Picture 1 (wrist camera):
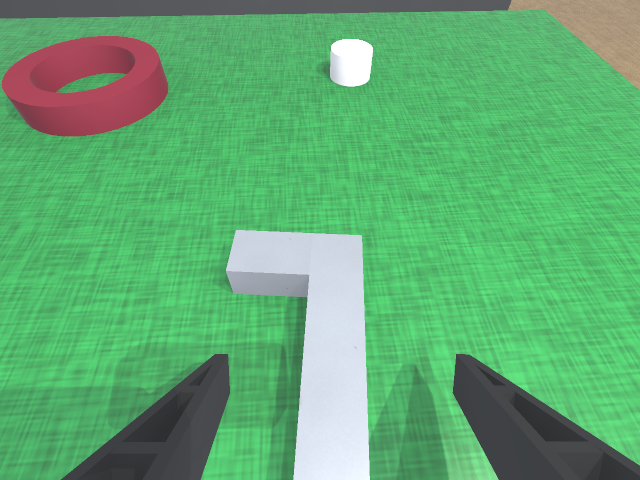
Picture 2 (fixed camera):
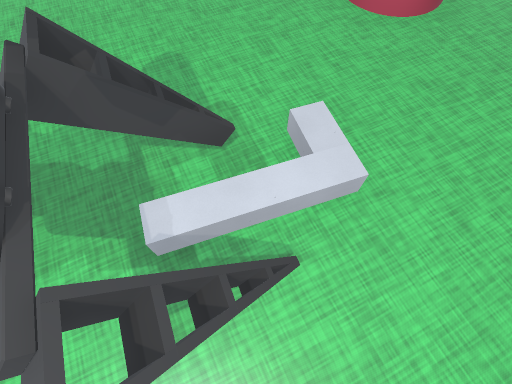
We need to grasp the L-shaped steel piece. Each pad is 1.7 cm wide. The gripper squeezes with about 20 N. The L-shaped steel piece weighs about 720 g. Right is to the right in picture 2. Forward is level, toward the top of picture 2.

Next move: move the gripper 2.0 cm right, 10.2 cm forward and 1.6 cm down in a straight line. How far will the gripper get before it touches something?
About 4.0 cm
